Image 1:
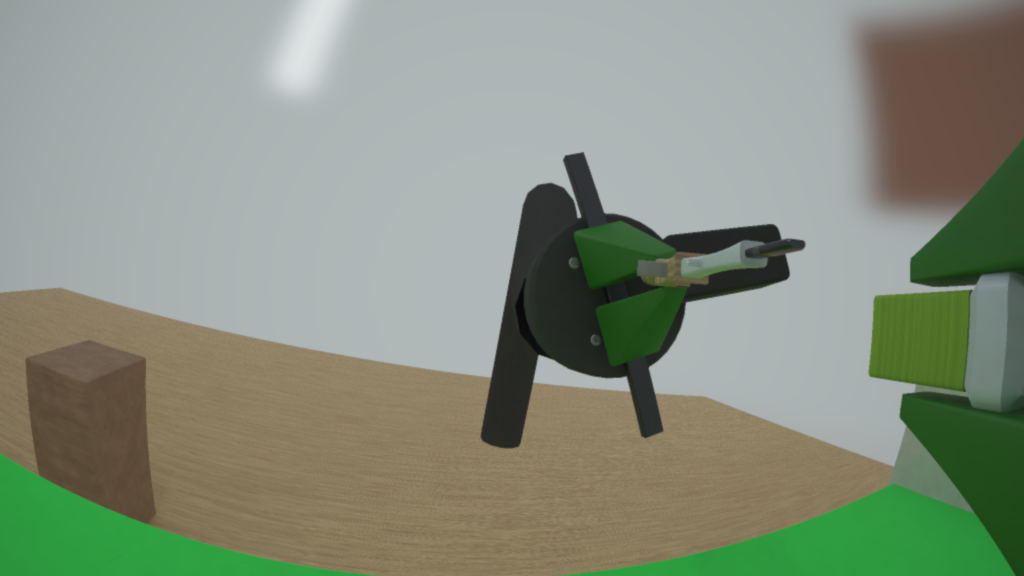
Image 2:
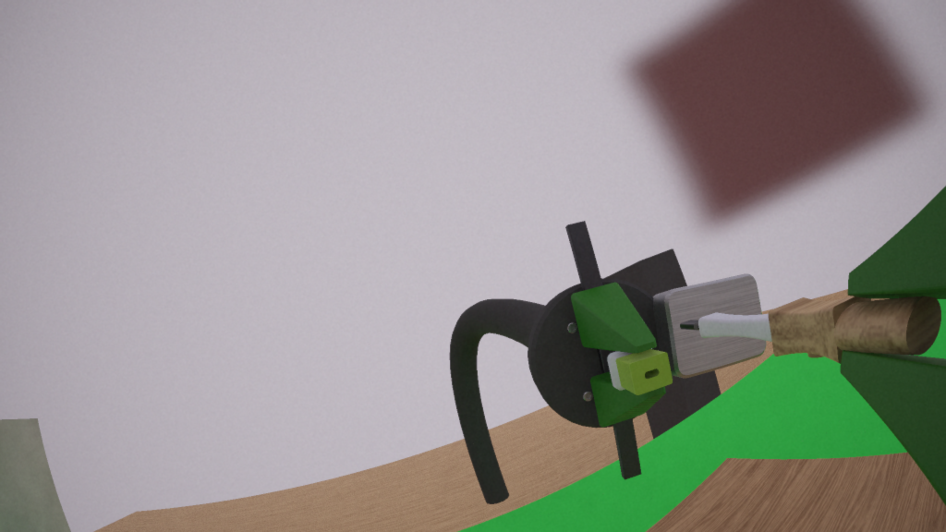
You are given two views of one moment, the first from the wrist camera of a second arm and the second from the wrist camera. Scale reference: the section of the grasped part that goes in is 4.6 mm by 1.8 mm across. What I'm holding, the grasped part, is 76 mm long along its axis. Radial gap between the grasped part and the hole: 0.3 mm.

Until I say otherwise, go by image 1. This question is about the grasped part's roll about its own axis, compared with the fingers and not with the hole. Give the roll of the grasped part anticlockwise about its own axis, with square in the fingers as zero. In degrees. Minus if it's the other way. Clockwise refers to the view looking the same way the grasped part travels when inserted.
18

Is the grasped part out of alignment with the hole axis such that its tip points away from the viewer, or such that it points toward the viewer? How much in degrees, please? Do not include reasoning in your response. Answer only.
toward, 1°

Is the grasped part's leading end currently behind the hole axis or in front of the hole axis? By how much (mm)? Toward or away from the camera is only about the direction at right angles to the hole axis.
in front, 4.5 mm
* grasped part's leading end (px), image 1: (798, 243)
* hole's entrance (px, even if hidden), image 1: (898, 337)
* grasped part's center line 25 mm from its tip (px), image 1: (730, 259)
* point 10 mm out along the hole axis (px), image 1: (853, 335)
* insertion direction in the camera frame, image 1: [0.02, -0.05, -1.00]
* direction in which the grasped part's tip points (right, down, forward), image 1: [0.01, -0.05, -1.00]
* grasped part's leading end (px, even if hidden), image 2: (685, 324)
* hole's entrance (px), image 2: (651, 373)
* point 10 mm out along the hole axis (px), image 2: (664, 378)
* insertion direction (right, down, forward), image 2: [0.07, 0.13, 0.99]
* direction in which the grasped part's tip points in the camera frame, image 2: [0.09, 0.13, 0.99]
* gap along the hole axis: 18.2 mm
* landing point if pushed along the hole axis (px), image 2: (660, 323)
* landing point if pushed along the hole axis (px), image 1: (873, 225)

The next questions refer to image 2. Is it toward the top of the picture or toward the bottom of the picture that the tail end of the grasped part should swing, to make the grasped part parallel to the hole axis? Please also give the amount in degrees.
0°

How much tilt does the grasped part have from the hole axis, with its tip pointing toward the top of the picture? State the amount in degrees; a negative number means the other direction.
0
